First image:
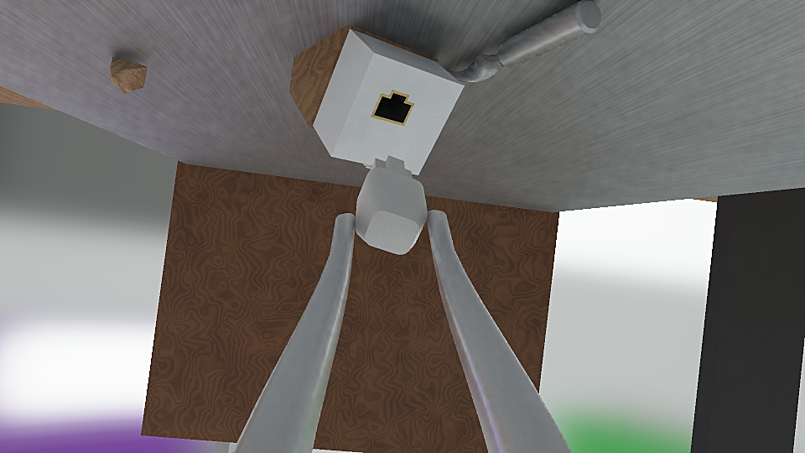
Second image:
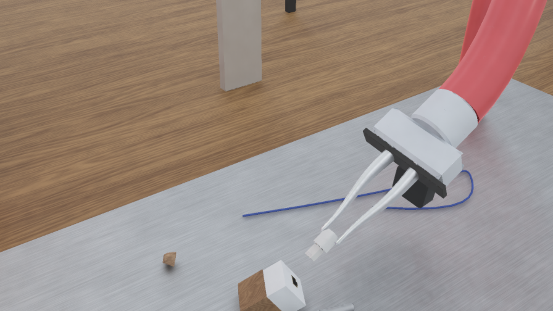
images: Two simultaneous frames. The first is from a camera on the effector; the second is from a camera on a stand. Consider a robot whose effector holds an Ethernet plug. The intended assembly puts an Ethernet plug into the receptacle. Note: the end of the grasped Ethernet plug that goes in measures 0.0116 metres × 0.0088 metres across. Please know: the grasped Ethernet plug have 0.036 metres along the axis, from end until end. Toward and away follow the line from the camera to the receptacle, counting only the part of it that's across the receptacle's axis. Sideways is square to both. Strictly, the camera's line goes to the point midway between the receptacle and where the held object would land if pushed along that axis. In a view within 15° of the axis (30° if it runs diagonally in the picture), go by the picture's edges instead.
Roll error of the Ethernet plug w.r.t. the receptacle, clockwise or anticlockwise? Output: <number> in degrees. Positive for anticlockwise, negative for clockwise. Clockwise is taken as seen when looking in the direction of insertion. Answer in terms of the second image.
2
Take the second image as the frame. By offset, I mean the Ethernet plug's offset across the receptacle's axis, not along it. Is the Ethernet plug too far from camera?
No
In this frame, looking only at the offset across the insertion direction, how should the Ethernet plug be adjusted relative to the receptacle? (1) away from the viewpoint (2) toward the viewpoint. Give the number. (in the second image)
1
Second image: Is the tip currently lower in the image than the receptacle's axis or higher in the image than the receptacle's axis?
higher
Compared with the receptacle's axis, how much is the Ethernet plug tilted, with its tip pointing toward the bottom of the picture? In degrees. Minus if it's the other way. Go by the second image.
15
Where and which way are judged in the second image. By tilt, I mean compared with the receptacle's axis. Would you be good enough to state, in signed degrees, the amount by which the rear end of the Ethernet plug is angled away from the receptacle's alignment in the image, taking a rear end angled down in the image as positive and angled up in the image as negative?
-15°
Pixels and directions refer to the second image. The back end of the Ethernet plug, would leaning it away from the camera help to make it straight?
No
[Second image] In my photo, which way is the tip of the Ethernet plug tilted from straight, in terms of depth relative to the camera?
Toward the camera
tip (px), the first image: [389, 173]
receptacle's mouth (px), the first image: [392, 110]
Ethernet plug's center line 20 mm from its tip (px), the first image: [390, 203]
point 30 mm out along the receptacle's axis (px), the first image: [431, 154]
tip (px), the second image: [309, 257]
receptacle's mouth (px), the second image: [294, 281]
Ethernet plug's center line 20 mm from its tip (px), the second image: [322, 243]
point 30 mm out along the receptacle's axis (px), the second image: [318, 267]
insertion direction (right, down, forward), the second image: [-0.82, 0.52, 0.22]
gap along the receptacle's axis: 27.2 mm
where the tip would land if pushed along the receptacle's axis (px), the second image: [287, 270]
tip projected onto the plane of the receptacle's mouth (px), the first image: [359, 131]
